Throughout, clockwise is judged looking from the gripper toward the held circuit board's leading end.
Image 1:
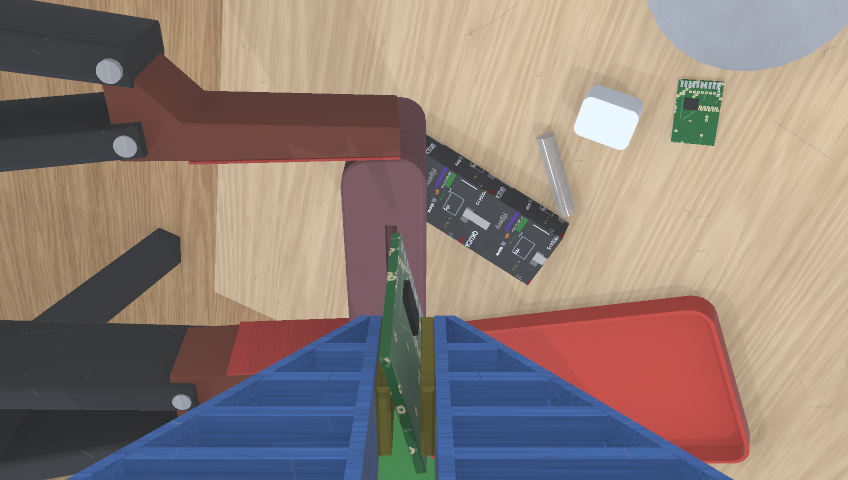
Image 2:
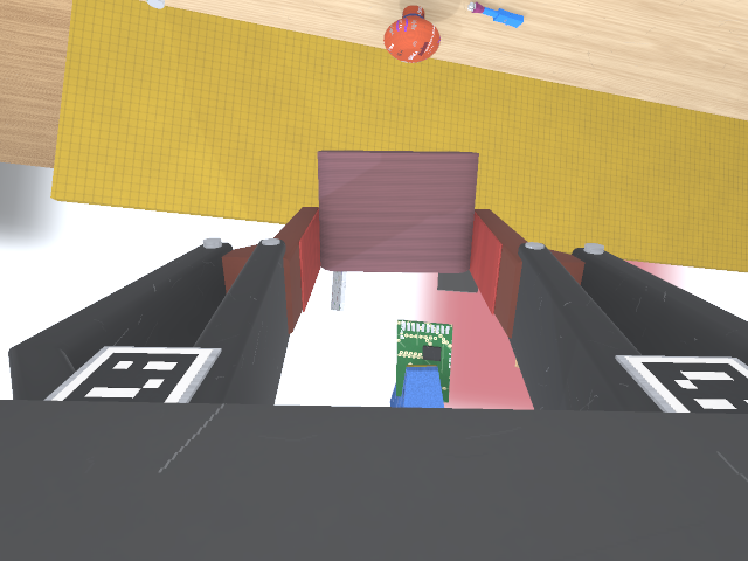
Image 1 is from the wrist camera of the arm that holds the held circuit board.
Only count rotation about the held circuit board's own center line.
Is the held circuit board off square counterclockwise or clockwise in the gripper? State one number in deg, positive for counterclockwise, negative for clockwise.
+13
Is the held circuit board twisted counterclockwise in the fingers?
Yes
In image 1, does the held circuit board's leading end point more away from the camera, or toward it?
Away
